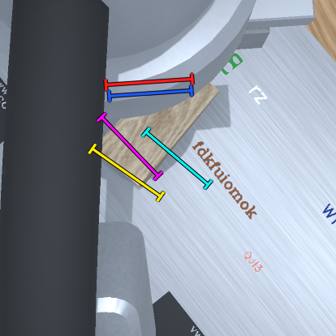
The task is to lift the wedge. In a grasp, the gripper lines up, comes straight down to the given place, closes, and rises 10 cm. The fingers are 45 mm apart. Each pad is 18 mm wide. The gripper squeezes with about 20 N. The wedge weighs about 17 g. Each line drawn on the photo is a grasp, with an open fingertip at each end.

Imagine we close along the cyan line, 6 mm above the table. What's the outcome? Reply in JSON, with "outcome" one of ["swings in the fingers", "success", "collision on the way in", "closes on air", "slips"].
{"outcome": "collision on the way in"}
